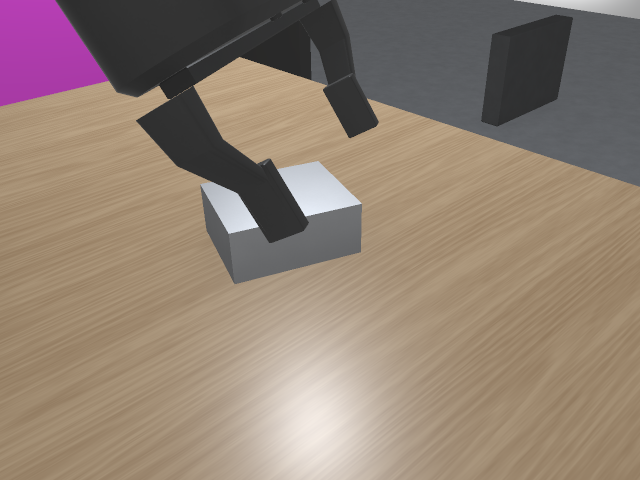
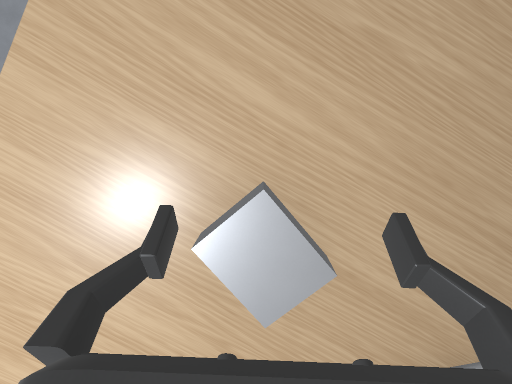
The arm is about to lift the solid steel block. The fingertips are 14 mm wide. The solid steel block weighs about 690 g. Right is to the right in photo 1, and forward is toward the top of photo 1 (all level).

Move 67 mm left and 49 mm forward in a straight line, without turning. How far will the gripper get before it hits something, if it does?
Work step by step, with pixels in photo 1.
Path of the gripper's tip: (332, 173) to (199, 134)
Height above the table: 44 mm to 44 mm
Nothing is in the way.
Answer: All the way
